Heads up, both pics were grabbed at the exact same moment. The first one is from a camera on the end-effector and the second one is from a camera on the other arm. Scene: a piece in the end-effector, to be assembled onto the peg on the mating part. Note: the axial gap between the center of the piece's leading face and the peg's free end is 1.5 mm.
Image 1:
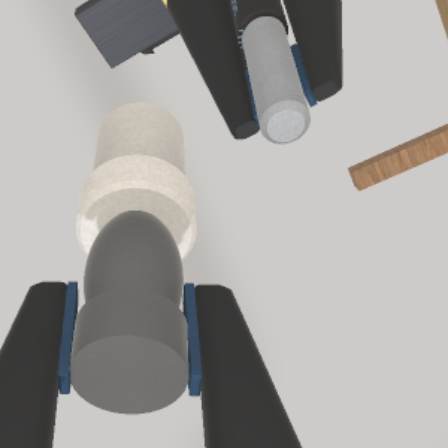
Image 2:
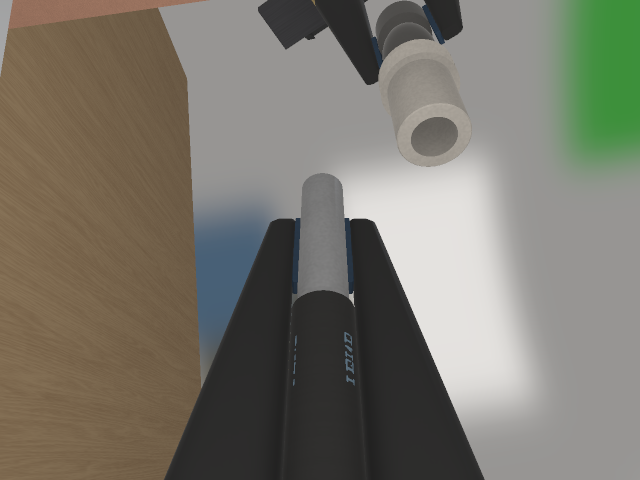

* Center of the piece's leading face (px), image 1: (140, 141)
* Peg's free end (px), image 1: (285, 126)
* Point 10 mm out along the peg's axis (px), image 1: (292, 153)
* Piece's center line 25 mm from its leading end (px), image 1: (137, 209)
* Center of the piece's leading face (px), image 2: (434, 137)
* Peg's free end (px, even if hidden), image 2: (322, 186)
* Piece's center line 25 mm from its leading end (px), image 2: (419, 88)
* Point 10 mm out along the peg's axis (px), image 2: (322, 166)
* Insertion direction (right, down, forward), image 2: [0.00, 0.67, -0.74]
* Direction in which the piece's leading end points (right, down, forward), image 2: [0.00, 0.71, -0.70]
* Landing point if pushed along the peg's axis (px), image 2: (435, 140)
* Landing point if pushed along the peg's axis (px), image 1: (140, 137)
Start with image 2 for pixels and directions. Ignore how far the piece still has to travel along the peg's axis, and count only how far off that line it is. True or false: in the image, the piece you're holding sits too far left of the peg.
False
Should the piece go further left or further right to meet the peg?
left
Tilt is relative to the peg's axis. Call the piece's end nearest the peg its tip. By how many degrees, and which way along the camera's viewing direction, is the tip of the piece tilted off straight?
3.4° away from the camera
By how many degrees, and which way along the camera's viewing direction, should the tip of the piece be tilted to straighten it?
3.4° toward the camera
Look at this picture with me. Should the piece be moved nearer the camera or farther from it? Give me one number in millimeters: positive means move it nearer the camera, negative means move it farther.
-8.0 mm
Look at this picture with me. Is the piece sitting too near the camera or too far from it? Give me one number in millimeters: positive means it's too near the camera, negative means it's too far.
+8.0 mm
